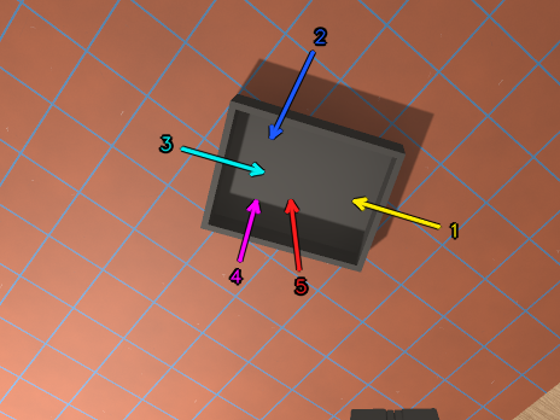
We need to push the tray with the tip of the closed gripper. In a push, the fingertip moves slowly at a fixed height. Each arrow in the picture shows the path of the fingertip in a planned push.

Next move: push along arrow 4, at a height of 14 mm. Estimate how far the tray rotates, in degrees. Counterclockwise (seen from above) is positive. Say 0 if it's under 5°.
-15
